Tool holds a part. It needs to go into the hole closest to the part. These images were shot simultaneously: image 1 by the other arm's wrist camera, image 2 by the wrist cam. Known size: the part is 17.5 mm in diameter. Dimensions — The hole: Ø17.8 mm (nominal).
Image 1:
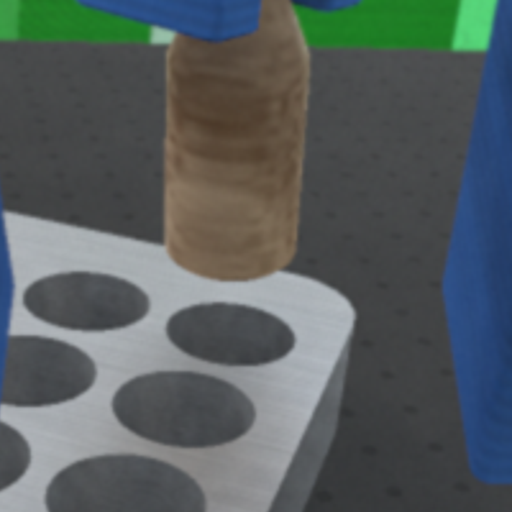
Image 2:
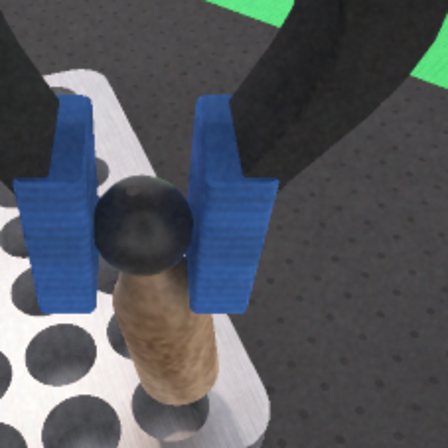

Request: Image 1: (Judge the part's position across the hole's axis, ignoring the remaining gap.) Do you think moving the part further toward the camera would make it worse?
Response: No

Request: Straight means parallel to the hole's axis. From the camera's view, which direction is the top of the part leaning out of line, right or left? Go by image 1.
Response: Left

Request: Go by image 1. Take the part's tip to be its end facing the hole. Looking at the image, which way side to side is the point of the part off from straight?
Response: Right

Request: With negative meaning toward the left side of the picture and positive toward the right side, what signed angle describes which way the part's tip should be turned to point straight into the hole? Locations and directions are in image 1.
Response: -3.3°

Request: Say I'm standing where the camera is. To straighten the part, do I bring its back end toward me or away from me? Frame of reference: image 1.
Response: Away

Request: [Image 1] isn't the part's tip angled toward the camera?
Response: no

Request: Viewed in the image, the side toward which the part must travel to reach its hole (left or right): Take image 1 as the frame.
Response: Right

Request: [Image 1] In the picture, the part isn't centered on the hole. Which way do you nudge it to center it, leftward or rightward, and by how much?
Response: Rightward, 1.4 mm

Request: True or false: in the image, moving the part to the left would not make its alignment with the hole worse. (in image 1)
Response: False
